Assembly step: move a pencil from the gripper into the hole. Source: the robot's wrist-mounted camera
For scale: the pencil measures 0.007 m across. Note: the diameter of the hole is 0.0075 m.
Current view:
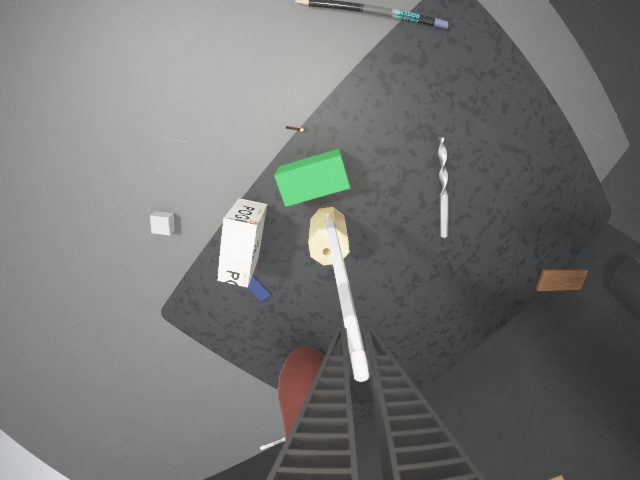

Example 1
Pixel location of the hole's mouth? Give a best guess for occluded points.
(326, 251)

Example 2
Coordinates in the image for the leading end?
(328, 213)

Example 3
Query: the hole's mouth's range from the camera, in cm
28.8 cm

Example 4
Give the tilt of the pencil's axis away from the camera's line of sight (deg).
31°

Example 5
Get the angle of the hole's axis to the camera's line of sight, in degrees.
27°

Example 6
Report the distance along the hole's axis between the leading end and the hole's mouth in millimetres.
18.2 mm

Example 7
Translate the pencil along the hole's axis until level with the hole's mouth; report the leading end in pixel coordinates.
(327, 206)

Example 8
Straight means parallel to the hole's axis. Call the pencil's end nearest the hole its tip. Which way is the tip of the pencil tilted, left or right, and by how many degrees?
Left, 5 degrees

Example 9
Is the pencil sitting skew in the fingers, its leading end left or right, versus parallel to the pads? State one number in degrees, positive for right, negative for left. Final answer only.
-6

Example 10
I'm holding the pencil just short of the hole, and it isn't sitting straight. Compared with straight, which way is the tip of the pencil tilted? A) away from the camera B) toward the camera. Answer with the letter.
B

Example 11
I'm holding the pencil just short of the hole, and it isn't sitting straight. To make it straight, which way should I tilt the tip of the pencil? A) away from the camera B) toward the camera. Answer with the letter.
A

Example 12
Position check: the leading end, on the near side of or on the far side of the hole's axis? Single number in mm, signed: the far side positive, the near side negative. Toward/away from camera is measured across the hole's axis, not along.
-42.2

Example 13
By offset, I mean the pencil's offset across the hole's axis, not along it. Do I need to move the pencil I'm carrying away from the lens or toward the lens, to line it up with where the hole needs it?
I need to move it away from the lens.
